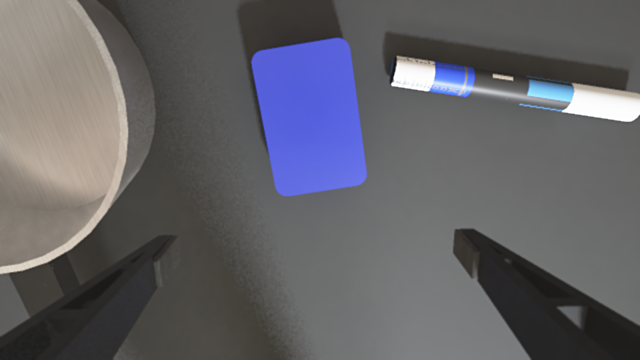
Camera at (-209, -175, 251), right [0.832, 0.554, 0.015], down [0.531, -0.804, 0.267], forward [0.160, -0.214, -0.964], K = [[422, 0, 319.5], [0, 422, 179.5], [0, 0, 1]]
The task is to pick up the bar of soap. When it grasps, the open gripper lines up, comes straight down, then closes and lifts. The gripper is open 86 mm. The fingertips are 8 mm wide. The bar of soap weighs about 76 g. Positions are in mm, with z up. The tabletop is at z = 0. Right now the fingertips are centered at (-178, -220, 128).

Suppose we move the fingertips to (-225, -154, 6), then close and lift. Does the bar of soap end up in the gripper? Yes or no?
No

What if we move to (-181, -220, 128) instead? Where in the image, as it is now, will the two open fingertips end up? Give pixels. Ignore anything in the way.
(170, 241) and (445, 235)

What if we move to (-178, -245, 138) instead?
(128, 323) and (409, 316)
